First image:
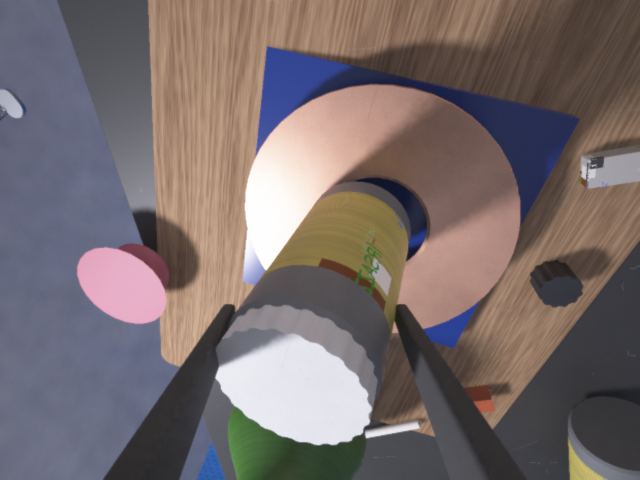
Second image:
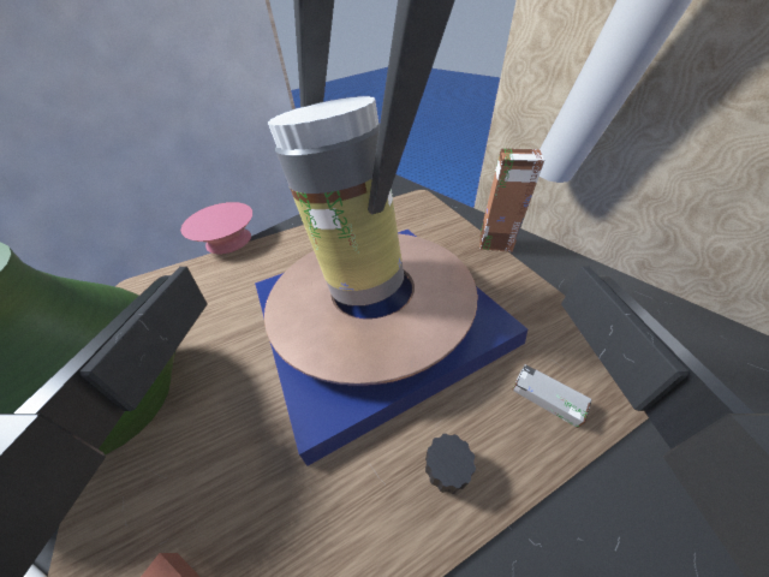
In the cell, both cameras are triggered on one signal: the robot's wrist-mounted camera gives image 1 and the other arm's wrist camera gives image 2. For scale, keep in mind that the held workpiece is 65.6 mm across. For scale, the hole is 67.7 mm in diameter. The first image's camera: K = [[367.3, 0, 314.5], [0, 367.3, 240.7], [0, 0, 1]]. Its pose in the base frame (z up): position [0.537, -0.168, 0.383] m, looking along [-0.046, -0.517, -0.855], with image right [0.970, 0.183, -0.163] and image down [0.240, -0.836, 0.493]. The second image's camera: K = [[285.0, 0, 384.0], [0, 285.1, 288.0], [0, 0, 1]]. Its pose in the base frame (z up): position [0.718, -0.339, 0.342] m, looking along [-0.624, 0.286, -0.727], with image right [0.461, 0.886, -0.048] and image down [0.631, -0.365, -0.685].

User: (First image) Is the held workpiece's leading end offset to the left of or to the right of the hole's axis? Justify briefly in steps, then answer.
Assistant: Leading end at (359, 227), hole at (373, 227)
Gap along the axis ≈ 3.4 mm
Pushed straight in, it lands at (360, 225)
Its miss has a component of 13.4 px to the left
Scale that way ≈ 1.53 px/mm
Offset = 13.4 / 1.53 = 8.8 mm
So: left
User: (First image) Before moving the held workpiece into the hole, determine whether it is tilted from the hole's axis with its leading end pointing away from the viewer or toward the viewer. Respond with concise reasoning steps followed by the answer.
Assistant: If it were straight, the held workpiece would be seen about 27° from end-on
It's seen about 31° from end-on
Its tail end leans 31 - 27 = 4° away from the viewer, so its leading end points toward the viewer
So: toward
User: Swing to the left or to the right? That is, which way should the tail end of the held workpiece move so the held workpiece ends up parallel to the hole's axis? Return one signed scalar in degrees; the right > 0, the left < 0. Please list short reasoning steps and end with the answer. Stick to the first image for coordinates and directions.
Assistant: Leading end at (359, 227)
50 mm back along its center line: (340, 271)
If it were straight, that would be at (345, 268)
The difference has a component of 4.7 px to the left
At about 1.86 px/mm, that's 4.7 / 1.86 = 2.5 mm
Its tail end leans asin(2.5 / 50) = 3° that way, so its leading end points to the right
So: +3
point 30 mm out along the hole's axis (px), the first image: (367, 250)
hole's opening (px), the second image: (372, 288)
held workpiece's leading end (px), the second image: (366, 280)
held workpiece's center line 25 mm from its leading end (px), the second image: (360, 256)
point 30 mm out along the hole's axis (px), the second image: (368, 259)
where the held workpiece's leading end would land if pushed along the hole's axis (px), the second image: (367, 283)
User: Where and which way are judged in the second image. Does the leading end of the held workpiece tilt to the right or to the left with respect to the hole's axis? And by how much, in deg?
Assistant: 4° right
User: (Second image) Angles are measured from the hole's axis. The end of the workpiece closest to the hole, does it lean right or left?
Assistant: It leans right.
